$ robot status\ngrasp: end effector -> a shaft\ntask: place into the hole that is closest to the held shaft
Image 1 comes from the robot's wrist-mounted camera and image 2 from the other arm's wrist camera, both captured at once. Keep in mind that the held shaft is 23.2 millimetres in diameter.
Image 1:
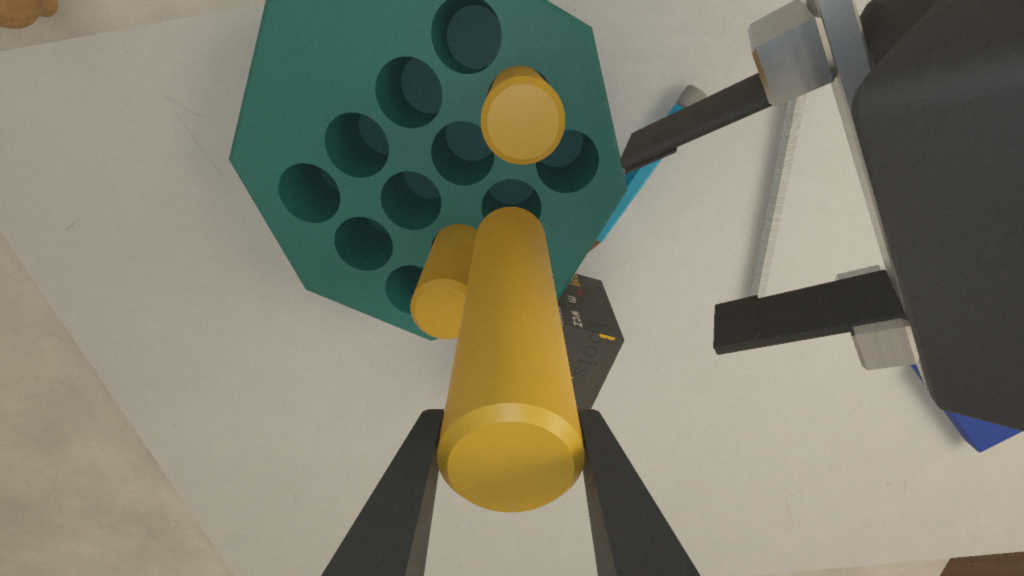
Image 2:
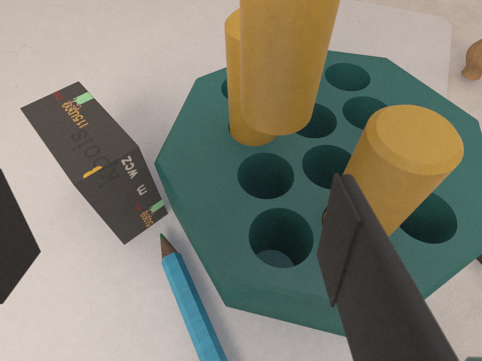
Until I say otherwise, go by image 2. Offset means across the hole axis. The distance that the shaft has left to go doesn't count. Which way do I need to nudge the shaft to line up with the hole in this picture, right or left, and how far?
Left, 1.2 mm
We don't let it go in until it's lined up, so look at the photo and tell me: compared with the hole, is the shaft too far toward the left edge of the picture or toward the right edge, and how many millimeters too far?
Toward the right edge, 1.2 mm
